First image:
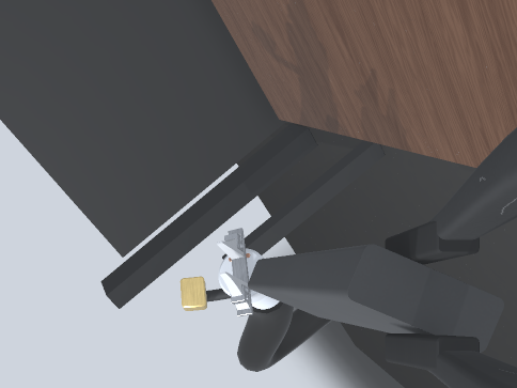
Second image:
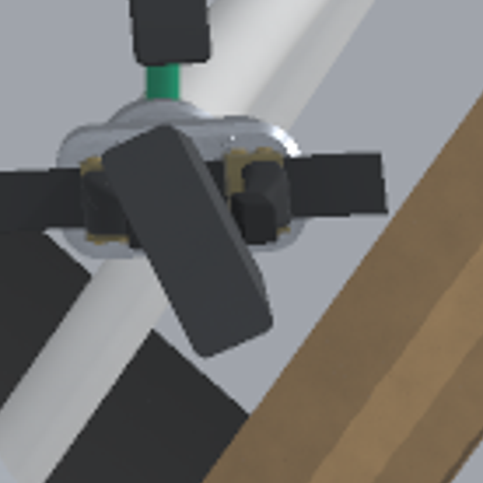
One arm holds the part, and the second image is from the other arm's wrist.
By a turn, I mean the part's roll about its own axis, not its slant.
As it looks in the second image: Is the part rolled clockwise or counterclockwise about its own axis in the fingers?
Counterclockwise
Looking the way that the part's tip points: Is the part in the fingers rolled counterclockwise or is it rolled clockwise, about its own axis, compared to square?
Clockwise
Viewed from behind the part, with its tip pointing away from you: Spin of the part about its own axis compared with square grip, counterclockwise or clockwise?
Clockwise
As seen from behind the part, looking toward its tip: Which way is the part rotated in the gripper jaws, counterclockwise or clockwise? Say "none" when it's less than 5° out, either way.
Clockwise
